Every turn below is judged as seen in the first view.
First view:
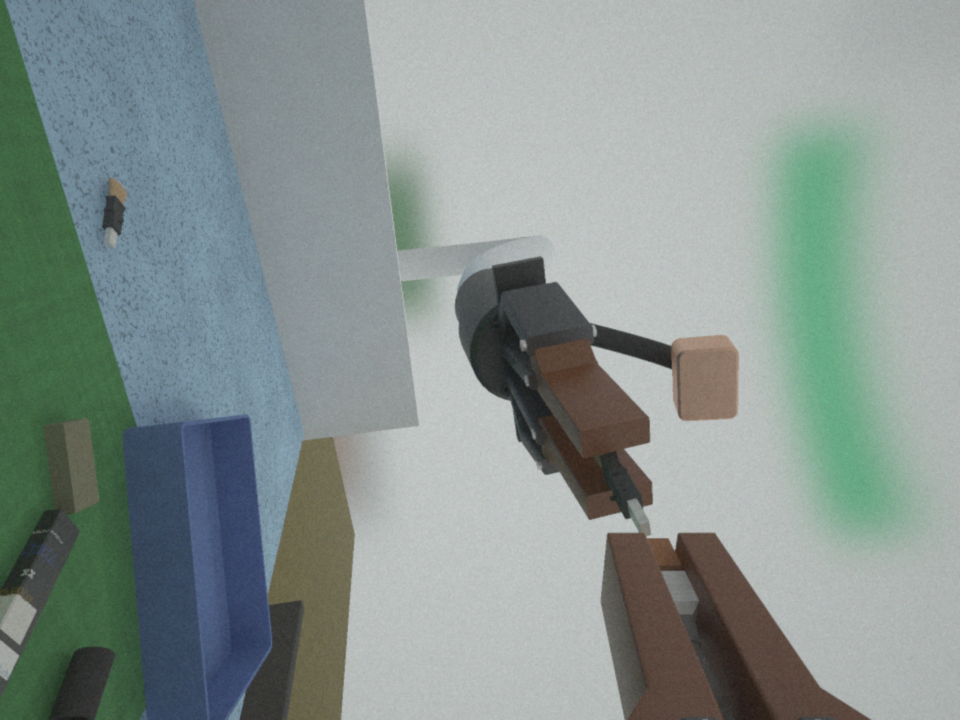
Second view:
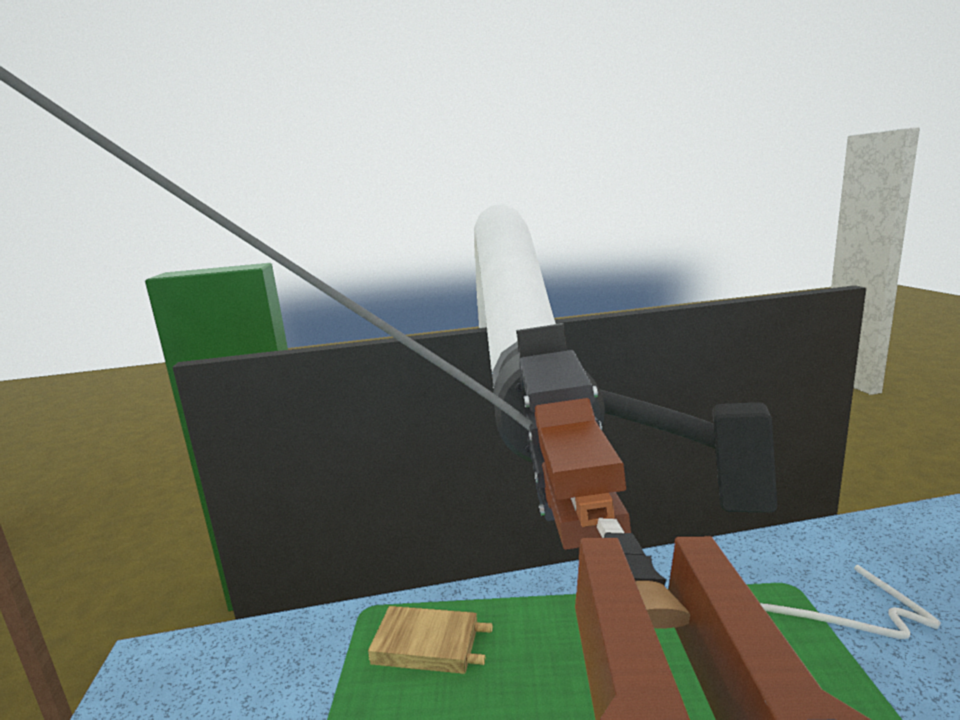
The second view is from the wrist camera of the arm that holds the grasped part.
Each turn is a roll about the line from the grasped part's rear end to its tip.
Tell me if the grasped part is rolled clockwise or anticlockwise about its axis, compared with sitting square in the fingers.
anticlockwise
